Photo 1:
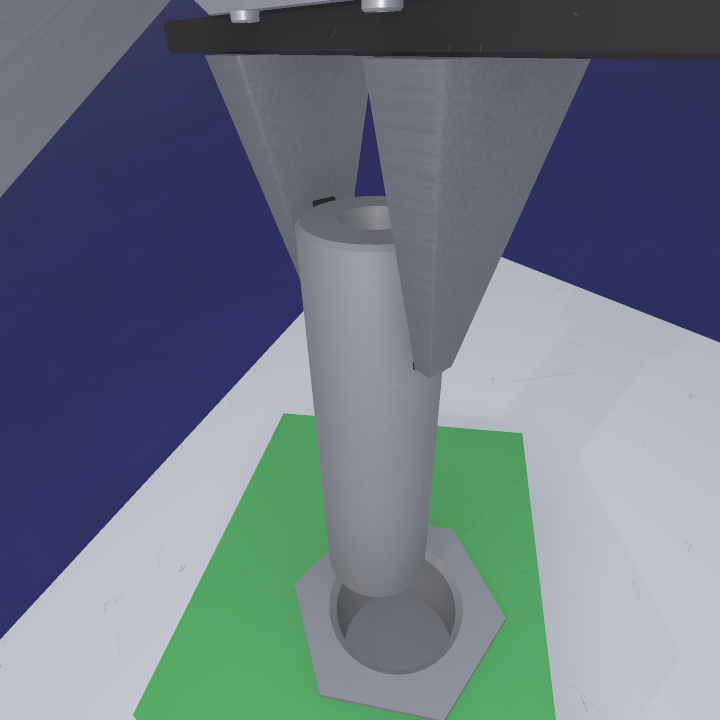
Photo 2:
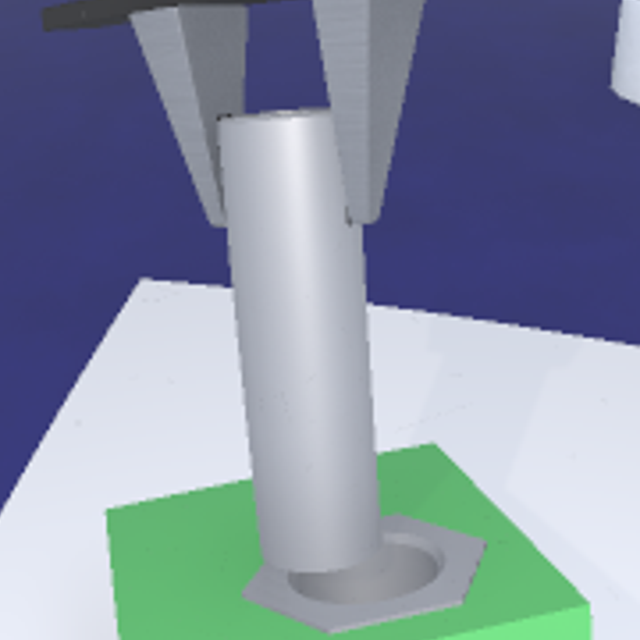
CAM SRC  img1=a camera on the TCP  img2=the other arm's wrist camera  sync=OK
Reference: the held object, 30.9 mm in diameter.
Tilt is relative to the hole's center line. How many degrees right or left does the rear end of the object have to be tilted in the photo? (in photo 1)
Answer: 3° left.

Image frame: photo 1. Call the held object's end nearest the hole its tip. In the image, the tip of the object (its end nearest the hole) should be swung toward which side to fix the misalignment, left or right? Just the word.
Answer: right

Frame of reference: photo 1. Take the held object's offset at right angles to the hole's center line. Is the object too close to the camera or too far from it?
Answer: Too far

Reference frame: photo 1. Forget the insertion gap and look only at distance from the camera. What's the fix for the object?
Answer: Move it toward the camera.

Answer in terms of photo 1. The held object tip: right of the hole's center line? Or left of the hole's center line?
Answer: Left

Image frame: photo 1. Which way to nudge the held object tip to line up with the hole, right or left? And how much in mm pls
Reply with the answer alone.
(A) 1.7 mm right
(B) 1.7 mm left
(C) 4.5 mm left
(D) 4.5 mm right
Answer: D
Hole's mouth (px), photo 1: (395, 600)
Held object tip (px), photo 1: (377, 550)
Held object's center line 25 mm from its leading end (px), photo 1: (376, 499)
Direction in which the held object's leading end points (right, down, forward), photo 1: [0.03, 0.82, 0.57]
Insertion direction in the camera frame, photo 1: [0.07, 0.83, 0.56]
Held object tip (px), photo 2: (321, 546)
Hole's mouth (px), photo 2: (366, 566)
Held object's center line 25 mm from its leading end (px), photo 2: (313, 453)
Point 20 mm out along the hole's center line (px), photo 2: (356, 490)
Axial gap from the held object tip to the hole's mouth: 0.8 mm
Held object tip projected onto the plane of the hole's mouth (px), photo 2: (321, 548)
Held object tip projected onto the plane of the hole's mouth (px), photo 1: (377, 551)

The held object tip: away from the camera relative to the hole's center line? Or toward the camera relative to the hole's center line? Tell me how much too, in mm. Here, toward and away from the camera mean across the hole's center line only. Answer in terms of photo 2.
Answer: 13.4 mm away

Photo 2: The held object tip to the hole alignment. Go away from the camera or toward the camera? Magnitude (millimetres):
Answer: 13.4 mm toward

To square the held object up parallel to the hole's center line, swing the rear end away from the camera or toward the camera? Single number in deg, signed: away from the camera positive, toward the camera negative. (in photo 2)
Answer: -1
